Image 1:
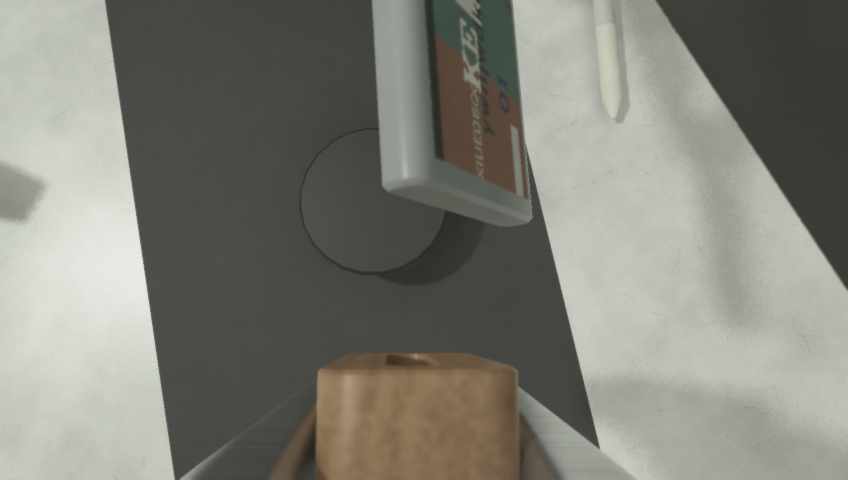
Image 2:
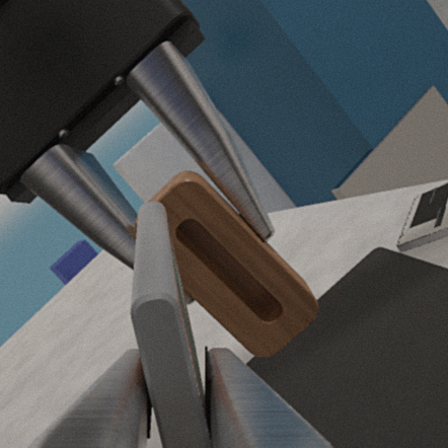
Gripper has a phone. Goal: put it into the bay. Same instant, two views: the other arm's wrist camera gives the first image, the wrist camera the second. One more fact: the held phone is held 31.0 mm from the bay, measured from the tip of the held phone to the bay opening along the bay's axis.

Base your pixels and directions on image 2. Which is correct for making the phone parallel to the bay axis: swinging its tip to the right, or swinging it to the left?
Right

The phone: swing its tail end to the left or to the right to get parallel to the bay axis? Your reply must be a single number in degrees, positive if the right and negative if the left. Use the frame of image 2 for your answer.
-3

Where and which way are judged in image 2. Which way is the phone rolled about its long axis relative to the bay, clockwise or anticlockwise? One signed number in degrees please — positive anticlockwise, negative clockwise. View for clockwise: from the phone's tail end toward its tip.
-32

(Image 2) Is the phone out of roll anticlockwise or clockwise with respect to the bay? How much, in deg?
Clockwise, 32°
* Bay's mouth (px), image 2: (230, 272)
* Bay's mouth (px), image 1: (409, 358)

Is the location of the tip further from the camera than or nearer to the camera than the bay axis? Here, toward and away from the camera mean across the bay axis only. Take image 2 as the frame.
Nearer

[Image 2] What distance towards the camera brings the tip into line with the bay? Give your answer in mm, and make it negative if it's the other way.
-12
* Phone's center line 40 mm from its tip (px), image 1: (456, 26)

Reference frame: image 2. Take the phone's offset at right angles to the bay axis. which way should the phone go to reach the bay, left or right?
right
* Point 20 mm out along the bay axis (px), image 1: (409, 274)
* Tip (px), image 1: (470, 209)

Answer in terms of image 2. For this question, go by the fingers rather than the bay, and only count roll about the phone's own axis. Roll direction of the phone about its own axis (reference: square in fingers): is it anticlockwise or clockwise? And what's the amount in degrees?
Anticlockwise, 12°

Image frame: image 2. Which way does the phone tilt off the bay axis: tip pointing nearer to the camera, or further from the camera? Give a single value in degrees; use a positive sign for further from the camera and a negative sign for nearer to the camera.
2
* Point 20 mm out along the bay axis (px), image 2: (234, 290)
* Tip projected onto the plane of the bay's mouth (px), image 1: (472, 364)
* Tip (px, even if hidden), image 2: (166, 277)
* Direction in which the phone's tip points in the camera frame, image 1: [0.06, 0.99, -0.14]
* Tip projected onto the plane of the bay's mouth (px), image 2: (167, 251)
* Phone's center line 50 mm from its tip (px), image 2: (172, 332)
